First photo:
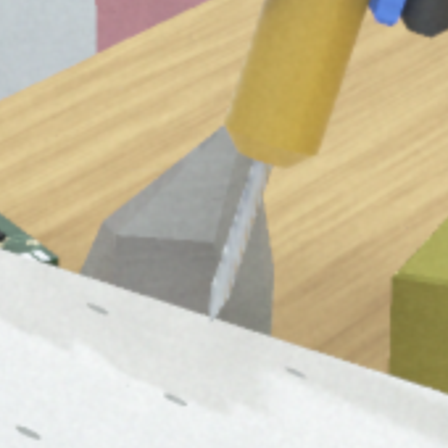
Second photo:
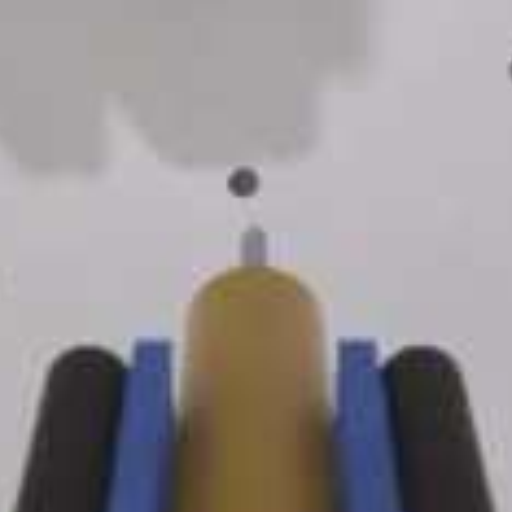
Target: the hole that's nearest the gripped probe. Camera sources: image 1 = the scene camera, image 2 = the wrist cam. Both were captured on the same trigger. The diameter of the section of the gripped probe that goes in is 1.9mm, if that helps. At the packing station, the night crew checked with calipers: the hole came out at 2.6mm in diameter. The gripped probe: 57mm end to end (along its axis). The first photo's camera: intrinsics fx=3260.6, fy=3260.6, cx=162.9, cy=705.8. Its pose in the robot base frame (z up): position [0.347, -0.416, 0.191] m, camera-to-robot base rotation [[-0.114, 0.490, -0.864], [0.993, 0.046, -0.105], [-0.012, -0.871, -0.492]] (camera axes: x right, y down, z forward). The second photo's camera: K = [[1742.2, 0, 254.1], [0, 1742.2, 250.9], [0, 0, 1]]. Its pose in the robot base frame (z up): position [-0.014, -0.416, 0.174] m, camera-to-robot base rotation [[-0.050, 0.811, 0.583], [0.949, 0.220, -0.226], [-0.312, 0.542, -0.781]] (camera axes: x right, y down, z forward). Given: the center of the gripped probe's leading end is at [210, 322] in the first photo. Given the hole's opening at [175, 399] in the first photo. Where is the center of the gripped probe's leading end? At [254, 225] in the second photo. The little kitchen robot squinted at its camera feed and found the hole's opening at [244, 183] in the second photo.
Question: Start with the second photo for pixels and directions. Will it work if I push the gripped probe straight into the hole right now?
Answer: Not yet. Swing the gripped probe's rear end 5.0 degrees right and 3.3 degrees to the far side, pivoting on its leading end. Then push it straight in.

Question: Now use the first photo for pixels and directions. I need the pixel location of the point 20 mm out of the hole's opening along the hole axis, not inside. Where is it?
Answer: [260, 210]

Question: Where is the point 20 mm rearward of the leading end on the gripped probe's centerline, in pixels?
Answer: [277, 120]

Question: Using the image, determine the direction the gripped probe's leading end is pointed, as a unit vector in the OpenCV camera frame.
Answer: [-0.31, 0.90, 0.30]

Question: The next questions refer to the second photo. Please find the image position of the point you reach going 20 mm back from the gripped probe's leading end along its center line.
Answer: [254, 342]

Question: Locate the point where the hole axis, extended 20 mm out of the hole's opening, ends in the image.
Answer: [270, 295]

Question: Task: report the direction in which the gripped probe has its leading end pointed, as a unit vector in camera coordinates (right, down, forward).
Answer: [0.00, -0.39, 0.92]

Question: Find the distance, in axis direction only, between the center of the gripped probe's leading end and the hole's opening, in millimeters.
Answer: 8.3 mm

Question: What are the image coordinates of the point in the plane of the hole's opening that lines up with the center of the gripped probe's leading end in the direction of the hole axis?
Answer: [244, 183]

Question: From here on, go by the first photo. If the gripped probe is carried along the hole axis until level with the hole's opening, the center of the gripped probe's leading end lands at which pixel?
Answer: [175, 399]
